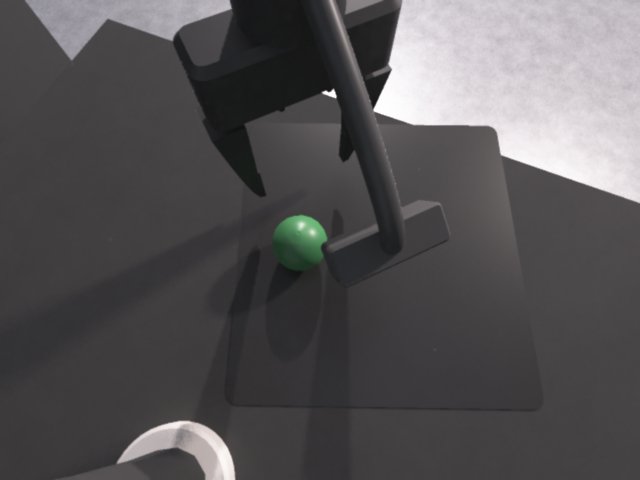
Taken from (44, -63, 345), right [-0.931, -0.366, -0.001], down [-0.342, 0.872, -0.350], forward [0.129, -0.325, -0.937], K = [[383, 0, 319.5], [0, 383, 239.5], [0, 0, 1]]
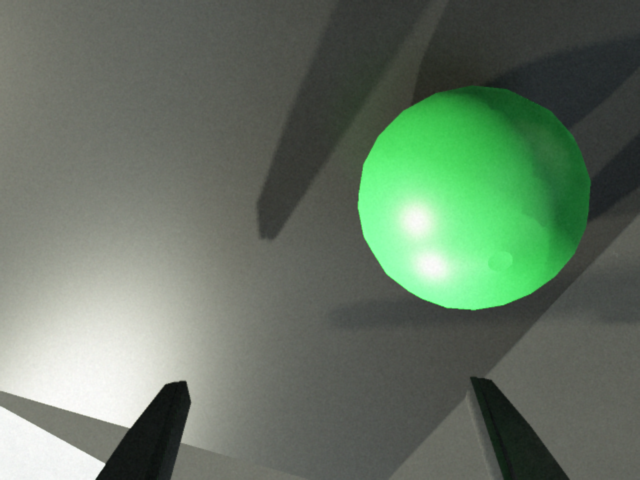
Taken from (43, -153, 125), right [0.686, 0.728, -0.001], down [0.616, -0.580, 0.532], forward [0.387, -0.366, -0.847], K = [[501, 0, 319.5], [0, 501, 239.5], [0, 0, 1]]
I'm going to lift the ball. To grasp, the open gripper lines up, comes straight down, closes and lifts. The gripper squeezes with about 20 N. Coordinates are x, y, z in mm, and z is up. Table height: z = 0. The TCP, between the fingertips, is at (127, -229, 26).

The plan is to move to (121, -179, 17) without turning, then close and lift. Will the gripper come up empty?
Yes.

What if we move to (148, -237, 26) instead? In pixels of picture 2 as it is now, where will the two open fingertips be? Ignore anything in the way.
(225, 436) and (484, 433)
